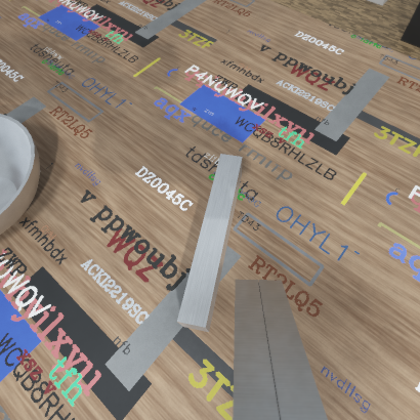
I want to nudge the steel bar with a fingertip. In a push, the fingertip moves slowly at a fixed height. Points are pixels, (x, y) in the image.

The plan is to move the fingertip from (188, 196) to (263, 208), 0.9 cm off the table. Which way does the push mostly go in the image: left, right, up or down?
right

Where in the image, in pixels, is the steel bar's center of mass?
(215, 234)

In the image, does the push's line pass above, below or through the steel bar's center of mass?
Above it

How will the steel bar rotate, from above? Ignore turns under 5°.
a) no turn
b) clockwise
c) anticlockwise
b
